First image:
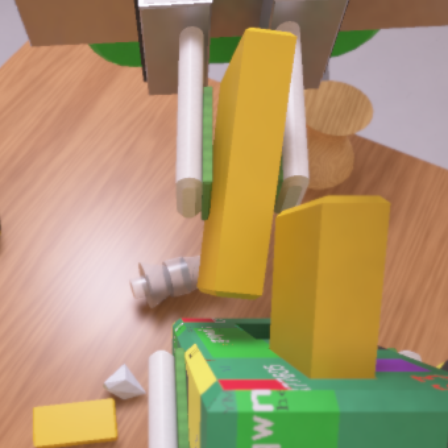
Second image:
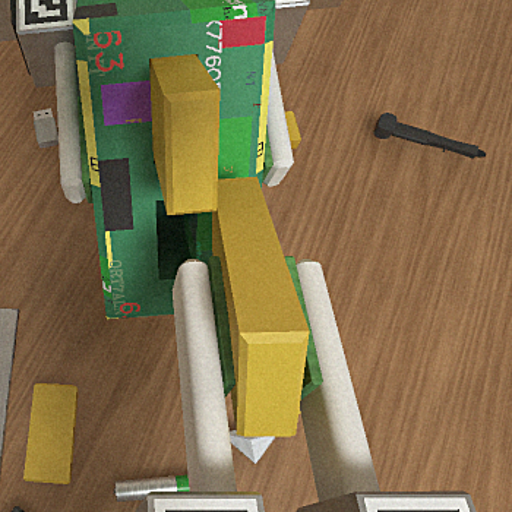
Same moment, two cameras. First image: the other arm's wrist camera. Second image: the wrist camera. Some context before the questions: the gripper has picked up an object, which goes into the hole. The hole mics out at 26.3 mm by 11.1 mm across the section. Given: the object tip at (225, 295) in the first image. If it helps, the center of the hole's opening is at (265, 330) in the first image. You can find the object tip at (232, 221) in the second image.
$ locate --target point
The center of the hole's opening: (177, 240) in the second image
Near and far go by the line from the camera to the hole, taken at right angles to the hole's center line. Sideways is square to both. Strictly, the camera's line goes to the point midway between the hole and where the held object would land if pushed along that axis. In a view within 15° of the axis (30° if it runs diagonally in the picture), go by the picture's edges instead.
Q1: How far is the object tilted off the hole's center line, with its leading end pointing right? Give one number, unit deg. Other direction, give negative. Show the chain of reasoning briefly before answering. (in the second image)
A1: Leading end at (232, 221)
50 mm back along its center line: (267, 377)
If it were straight, that would be at (298, 369)
The difference has a component of 31.9 px left
At about 6.1 px/mm, that's 31.9 / 6.1 = 5.2 mm
Its tail end leans asin(5.2 / 50) = 6° that way, so its leading end points right
Answer: +6
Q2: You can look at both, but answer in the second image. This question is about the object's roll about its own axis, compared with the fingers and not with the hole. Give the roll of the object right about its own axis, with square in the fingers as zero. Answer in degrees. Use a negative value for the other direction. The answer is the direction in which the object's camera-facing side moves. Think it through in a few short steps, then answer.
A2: Across its leading end, its midline runs from (216, 222) to (249, 220)
Square in the fingers, that would run from (216, 220) to (249, 222)
So it's rolled about 8° left
Answer: -8
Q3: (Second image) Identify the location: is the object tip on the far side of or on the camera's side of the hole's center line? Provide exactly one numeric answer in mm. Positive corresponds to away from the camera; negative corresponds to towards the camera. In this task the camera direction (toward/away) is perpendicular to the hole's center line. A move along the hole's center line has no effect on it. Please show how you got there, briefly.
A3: The second image: leading end at (232, 221), hole at (177, 240)
The first image: leading end at (225, 295), hole at (265, 330)
Let g be the gap along the axis, d the offset away from the second image's camera, and s the offset to the right in the second image
s ≈ 15.3 mm
In the second image it looks -1.5 mm out along the axis: 0.54 g + 0.84 d - 0.08 s = -1.5
In the first image it looks 8.0 mm out along the axis: 0.99 g + 0.13 d - 0.08 s = 8.0
Solving: g = 10.2 mm, d = -6.9 mm
Answer: -6.9
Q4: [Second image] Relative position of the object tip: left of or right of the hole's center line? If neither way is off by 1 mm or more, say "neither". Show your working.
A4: Leading end at (232, 221), hole at (177, 240)
Gap along the axis ≈ 10.2 mm
Pushed straight in, it lands at (224, 202)
Its miss has a component of 57.1 px right
Scale that way ≈ 3.73 px/mm
Offset = 57.1 / 3.73 = 15.3 mm
Answer: right
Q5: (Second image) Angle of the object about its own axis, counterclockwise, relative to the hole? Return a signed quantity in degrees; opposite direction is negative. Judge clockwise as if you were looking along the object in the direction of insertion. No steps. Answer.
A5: +2
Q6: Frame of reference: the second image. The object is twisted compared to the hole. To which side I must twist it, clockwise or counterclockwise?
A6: Clockwise
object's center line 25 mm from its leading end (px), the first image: (238, 187)
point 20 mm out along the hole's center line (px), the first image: (268, 254)
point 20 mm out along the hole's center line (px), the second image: (187, 283)
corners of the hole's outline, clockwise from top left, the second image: (155, 200), (197, 197), (196, 277), (158, 280)
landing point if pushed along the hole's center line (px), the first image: (223, 337)
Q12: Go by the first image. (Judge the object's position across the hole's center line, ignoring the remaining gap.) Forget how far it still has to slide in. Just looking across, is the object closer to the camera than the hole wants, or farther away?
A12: closer
